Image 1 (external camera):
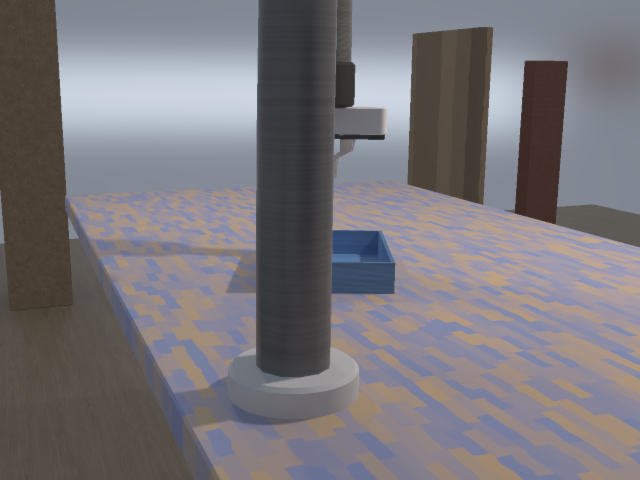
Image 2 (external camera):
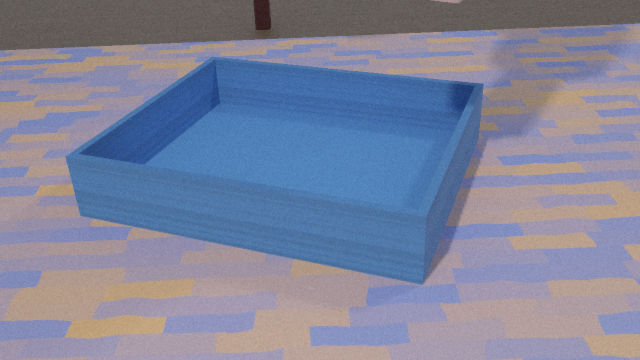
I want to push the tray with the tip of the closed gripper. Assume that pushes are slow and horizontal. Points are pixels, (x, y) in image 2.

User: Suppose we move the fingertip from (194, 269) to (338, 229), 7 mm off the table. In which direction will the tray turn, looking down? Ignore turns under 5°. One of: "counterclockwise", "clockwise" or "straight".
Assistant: counterclockwise
